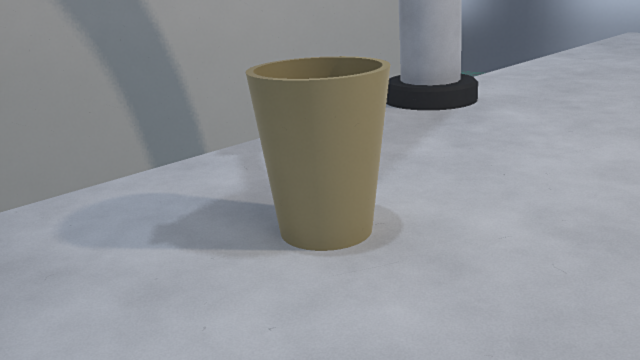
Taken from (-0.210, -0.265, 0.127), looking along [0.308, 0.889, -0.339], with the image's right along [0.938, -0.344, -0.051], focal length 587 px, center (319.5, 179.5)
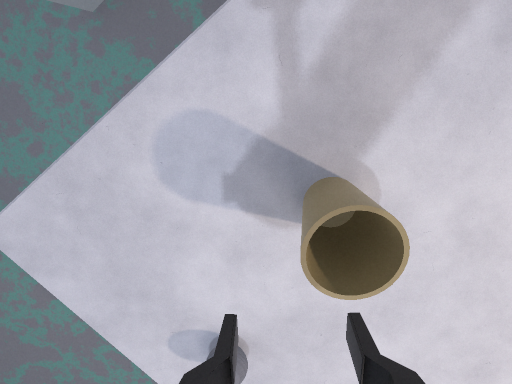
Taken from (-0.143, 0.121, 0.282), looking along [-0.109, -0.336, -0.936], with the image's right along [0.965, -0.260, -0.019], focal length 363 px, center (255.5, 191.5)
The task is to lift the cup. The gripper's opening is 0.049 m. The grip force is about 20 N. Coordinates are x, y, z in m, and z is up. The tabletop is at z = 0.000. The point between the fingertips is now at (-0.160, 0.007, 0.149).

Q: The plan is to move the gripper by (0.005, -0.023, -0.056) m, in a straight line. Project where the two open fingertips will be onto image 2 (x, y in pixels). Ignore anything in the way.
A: (261, 290) and (341, 288)

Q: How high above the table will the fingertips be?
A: 0.093 m

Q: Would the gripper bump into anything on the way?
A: No

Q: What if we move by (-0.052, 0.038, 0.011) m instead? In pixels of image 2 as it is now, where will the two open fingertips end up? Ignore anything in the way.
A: (88, 298) and (208, 296)

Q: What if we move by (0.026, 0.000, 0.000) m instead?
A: (294, 315) and (405, 313)
